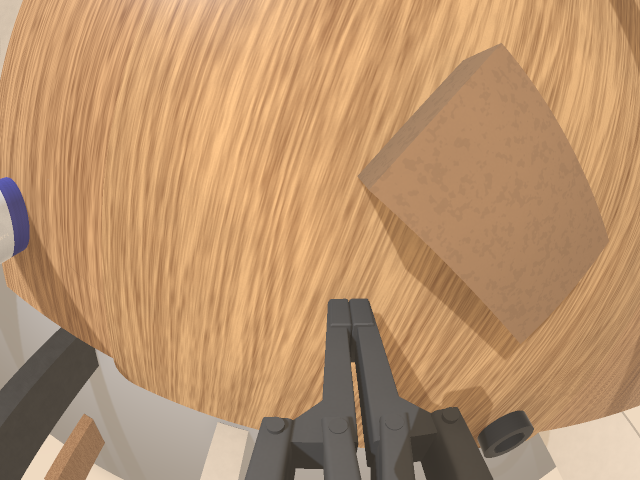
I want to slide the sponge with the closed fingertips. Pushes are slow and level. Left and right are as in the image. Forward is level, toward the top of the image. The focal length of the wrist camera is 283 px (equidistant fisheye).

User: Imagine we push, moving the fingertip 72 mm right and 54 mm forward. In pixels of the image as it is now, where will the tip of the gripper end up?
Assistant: [518, 200]

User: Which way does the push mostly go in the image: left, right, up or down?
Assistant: right

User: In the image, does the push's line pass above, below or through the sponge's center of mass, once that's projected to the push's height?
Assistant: Through it

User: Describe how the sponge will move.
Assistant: It slides along with almost no turn.
